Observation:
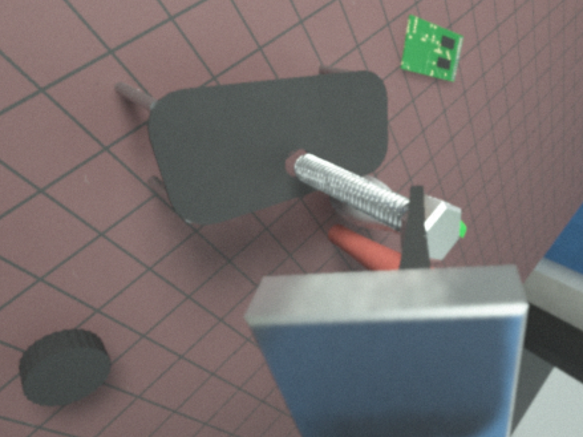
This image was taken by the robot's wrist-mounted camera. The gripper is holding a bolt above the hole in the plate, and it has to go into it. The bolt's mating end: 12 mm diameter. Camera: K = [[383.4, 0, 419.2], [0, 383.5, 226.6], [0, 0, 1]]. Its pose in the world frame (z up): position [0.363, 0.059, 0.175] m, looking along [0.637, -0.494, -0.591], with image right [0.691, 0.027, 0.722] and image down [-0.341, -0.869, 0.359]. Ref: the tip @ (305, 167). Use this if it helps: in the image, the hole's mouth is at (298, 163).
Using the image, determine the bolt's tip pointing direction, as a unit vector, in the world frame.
[0.00, 0.00, -1.00]

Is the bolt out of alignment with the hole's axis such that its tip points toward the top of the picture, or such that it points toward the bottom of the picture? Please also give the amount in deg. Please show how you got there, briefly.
Tip at (305, 167)
50 mm back along its center line: (382, 204)
If it were straight, that would be at (382, 204)
The difference has a component of 0.0 px toward the bottom of the picture
At about 2.8 px/mm, that's 0.0 / 2.8 = 0.0 mm
Its rear end leans asin(0.0 / 50) = 0° that way
Final answer: 0 degrees

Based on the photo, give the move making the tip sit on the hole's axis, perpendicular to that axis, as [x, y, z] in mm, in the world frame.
[0.8, -0.3, 0.0]

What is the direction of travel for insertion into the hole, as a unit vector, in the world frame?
[0.00, 0.00, -1.00]

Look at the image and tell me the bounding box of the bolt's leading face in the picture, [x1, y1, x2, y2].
[293, 154, 317, 180]

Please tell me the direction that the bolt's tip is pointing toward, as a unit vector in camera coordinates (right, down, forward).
[-0.72, -0.36, 0.59]

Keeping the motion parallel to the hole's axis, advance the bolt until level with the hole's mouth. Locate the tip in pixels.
(296, 163)
